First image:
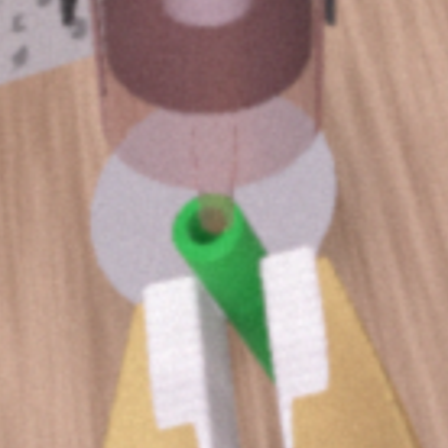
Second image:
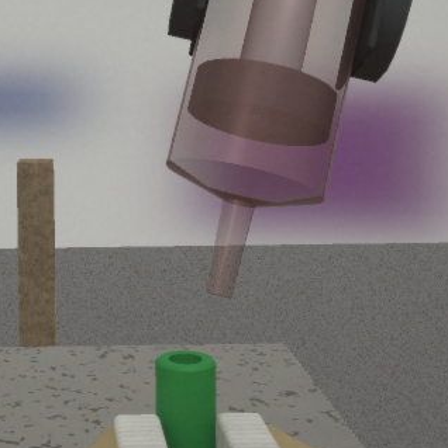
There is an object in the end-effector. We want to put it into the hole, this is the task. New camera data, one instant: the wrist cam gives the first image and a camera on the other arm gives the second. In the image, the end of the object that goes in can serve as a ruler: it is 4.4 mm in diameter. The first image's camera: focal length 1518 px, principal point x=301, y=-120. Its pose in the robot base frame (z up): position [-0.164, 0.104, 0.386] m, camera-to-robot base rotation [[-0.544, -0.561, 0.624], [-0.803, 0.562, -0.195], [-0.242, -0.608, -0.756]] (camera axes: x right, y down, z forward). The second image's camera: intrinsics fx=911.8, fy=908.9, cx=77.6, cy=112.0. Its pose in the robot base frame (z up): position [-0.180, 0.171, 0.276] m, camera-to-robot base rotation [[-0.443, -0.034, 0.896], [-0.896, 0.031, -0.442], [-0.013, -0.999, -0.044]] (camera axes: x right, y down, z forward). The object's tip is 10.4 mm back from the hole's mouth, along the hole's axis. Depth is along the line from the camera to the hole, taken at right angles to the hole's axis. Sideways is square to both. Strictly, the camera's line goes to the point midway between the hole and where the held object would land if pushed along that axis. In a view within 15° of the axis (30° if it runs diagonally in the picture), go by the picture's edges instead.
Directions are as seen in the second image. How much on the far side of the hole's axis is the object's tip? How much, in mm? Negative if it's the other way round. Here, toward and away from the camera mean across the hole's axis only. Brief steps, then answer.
The second image: leading end at x=218, y=294, hole at x=185, y=358
The first image: leading end at x=217, y=220, hole at x=206, y=225
Let g be the gap along the axis, d the offset away from the second image's camera, and s the offset to the right in the second image
s ≈ 4.5 mm
In the second image it looks 8.4 mm out along the axis: 0.95 g + 0.3 d - 0.01 s = 8.4
In the first image it looks -0.2 mm out along the axis: 0.52 g + 0.73 d - 0.45 s = -0.2
Solving: g = 10.5 mm, d = -4.9 mm
Final answer: -4.9

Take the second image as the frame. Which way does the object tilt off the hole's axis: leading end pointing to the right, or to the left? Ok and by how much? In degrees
13° left

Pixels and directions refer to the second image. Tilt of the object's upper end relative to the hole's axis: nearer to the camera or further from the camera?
further

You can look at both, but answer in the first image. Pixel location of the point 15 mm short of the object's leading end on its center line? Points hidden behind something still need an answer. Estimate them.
x=212, y=116

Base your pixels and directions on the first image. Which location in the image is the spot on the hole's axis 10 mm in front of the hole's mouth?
x=179, y=185

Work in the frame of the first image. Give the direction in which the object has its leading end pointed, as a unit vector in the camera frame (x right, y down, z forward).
[0.00, 0.83, 0.56]

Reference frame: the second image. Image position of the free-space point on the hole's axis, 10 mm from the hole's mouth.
x=184, y=289

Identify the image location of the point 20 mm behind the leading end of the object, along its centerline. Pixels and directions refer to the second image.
x=250, y=154

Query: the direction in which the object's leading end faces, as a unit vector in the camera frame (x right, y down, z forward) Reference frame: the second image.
[-0.26, 0.94, -0.22]

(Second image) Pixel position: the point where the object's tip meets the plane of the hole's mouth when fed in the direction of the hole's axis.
x=218, y=371

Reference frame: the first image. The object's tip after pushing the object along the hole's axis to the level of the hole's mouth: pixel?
x=244, y=261
